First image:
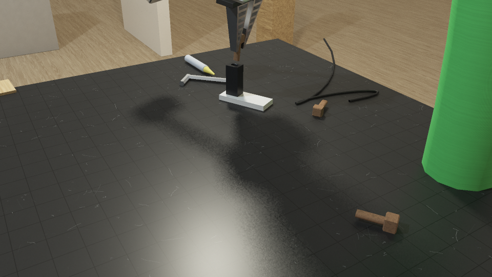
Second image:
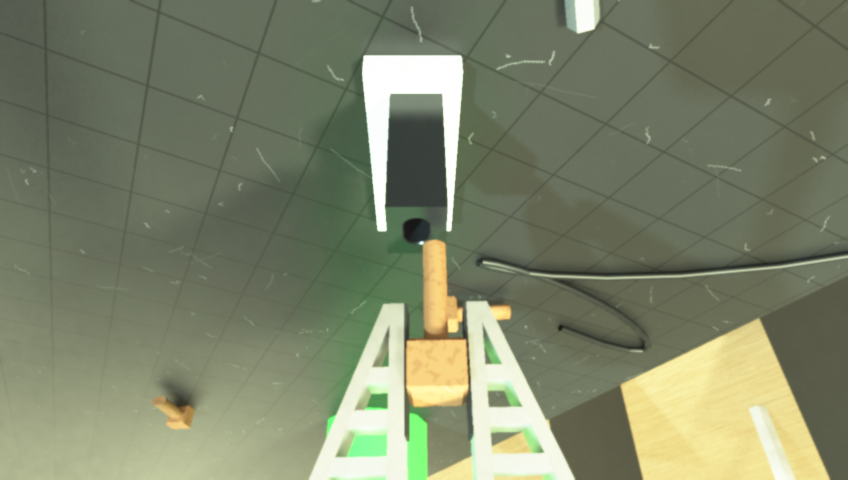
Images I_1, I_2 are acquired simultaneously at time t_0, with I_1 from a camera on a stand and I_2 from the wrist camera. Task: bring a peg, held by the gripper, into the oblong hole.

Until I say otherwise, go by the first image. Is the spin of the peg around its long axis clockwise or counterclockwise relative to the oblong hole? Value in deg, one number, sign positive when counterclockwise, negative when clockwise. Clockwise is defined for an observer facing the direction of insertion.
2
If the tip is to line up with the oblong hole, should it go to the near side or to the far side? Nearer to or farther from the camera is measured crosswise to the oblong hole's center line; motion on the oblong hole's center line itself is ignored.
near side
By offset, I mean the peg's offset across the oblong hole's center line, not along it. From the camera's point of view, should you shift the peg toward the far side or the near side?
The near side
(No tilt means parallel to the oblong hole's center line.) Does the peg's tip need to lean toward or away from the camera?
It needs to lean toward the camera.
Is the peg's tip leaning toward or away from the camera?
It's leaning away from the camera.
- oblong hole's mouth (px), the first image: (234, 64)
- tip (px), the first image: (236, 60)
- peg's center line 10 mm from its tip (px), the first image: (237, 53)
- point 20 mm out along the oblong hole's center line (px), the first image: (234, 50)
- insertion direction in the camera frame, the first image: [-0.01, 0.87, 0.50]
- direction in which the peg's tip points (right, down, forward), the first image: [-0.09, 0.84, 0.53]
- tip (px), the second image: (434, 249)
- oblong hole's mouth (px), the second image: (416, 231)
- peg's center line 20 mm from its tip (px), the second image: (436, 325)
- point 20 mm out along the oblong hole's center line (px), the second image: (416, 300)
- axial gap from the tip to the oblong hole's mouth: 5 mm
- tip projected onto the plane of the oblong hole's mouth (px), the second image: (433, 232)
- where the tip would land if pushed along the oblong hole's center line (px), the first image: (236, 63)
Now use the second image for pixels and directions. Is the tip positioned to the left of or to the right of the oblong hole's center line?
right
